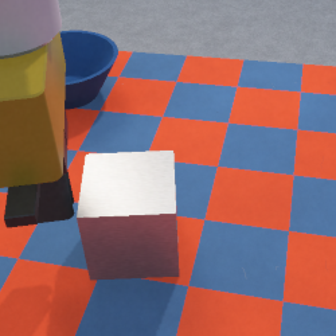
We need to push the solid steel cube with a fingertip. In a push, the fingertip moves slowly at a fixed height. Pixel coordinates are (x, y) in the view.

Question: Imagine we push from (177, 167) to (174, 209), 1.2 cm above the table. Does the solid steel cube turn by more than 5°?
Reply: Yes.
